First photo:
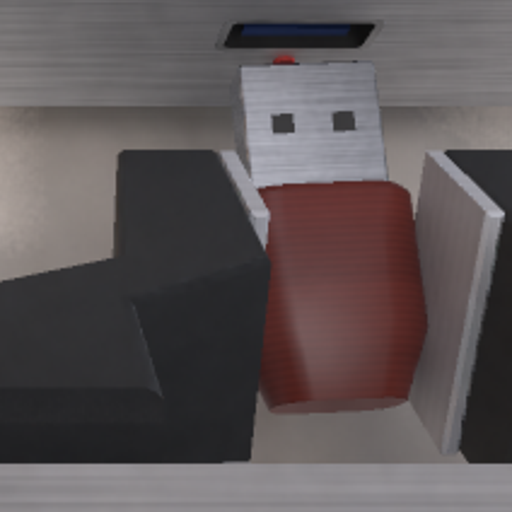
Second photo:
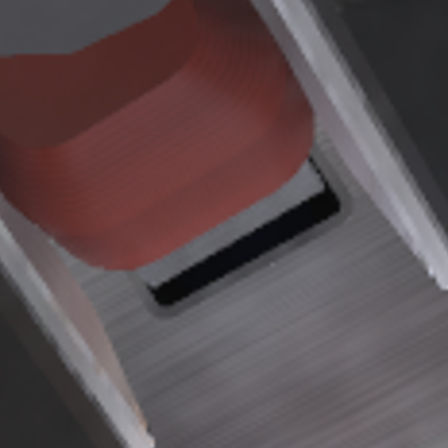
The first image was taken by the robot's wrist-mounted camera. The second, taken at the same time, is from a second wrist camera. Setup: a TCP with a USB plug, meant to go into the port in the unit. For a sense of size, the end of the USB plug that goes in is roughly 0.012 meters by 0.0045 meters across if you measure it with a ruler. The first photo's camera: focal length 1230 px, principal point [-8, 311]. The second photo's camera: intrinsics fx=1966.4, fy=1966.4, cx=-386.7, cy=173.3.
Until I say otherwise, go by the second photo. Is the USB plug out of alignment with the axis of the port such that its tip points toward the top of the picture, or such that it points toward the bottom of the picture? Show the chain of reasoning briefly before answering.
Tip at [220, 209]
30 mm back along its center line: [84, 53]
If it were straight, that would be at [103, 29]
The difference has a component of 20.4 px toward the bottom of the picture
At about 18.76 px/mm, that's 20.4 / 18.76 = 1.1 mm
Its tail end leans asin(1.1 / 30) = 2° that way, so its tip points toward the top of the picture
Final answer: up

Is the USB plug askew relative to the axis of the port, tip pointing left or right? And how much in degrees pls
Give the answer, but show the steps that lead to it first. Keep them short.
Tip at [220, 209]
30 mm back along its center line: [84, 53]
If it were straight, that would be at [103, 29]
The difference has a component of 20.4 px left
At about 20.7 px/mm, that's 20.4 / 20.7 = 1.0 mm
Its tail end leans asin(1.0 / 30) = 2° that way, so its tip points right
Final answer: 2 degrees right

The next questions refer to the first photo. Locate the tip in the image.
[300, 72]

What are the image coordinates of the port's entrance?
[298, 35]

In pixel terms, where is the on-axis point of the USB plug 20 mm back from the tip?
[324, 288]

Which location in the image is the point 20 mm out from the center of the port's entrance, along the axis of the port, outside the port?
[310, 250]

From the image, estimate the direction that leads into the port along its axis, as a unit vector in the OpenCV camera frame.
[0.00, -0.98, 0.21]

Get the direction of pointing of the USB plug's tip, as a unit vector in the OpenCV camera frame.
[-0.04, -0.97, 0.23]

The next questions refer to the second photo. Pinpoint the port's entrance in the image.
[231, 226]

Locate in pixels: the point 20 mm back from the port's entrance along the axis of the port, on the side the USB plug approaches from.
[163, 121]

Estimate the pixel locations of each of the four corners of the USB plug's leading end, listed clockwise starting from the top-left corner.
[117, 230], [288, 128], [327, 188], [152, 289]

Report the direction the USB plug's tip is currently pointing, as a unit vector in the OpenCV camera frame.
[0.48, 0.27, 0.84]

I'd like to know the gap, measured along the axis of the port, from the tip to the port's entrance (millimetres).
3.5

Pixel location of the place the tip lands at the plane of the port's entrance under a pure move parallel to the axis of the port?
[231, 226]

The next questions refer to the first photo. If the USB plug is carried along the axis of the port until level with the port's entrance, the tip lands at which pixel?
[298, 35]
